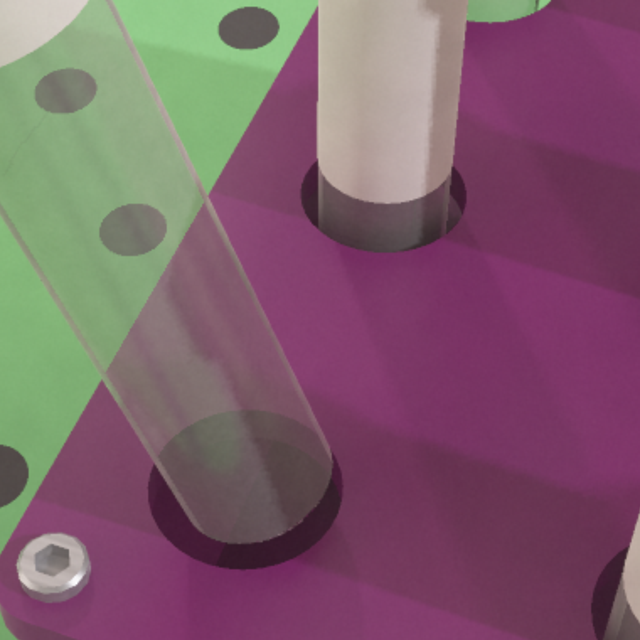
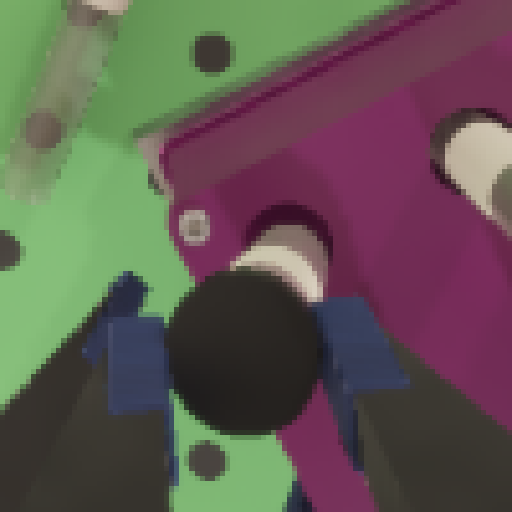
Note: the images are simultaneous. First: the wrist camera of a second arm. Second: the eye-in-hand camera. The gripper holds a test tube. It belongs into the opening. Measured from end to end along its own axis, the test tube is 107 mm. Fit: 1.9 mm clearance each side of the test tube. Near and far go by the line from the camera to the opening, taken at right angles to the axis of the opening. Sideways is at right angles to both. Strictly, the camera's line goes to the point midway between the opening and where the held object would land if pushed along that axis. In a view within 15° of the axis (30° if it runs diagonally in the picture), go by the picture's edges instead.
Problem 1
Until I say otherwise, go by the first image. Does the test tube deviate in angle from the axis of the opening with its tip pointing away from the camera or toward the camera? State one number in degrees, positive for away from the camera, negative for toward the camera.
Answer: -4
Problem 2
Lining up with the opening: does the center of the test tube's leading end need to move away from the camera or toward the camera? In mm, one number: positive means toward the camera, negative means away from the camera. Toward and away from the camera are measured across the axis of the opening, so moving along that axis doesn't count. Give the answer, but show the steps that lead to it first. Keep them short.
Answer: The first image: tip at [260, 484], opening at [245, 486]
The second image: tip at [290, 261], opening at [287, 247]
Let g be the gap along the axis, d the offset away from the first image's camera, and s the offset to the right in the first image
s ≈ 1.4 mm
In the first image it looks 0.1 mm out along the axis: 0.58 g + 0.81 d - 0.01 s = 0.1
In the second image it looks 2.6 mm out along the axis: 0.35 g - 0.45 d + 0.82 s = 2.6
Solving: g = 2.3 mm, d = -1.5 mm
=> -1.5
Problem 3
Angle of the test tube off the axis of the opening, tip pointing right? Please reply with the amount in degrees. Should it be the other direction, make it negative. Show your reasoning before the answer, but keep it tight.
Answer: Tip at [260, 484]
30 mm back along its center line: [132, 253]
If it were straight, that would be at [250, 253]
The difference has a component of 118.1 px left
At about 13.08 px/mm, that's 118.1 / 13.08 = 9.0 mm
Its back end leans asin(9.0 / 30) = 17° that way, so its tip points right
=> +17
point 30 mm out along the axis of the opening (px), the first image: [231, 260]
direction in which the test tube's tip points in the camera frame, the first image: [0.33, 0.65, 0.68]
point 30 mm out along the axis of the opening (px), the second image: [312, 306]
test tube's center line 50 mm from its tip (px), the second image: [274, 291]
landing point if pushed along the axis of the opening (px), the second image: [288, 257]
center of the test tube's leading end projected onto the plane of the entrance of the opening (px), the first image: [261, 498]
